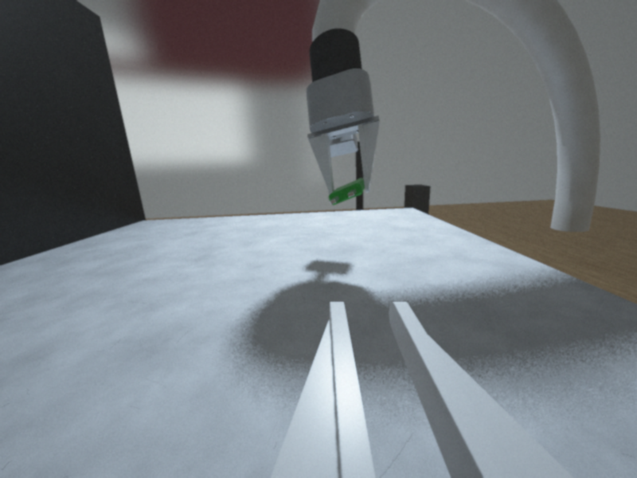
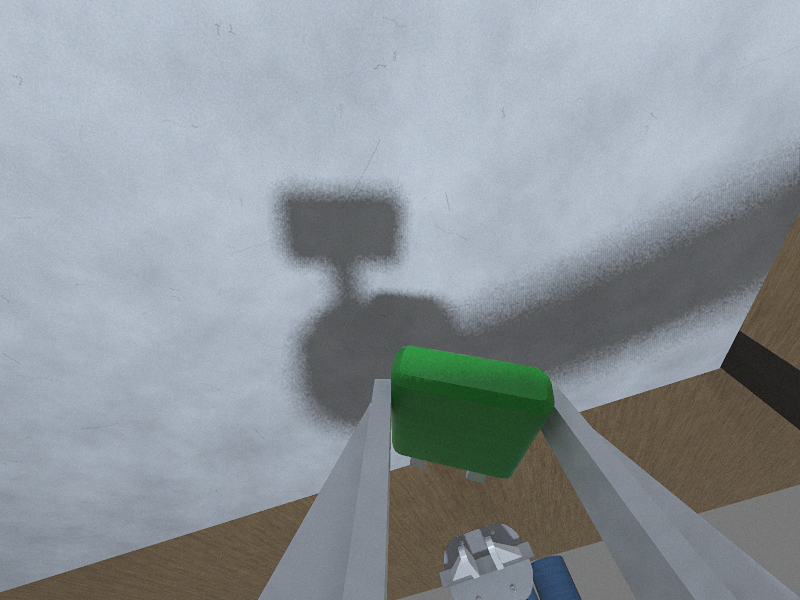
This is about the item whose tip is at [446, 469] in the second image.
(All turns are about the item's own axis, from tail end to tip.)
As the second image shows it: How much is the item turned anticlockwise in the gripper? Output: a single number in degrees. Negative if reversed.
-13

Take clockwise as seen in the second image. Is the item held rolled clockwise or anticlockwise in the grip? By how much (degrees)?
Clockwise, 13°
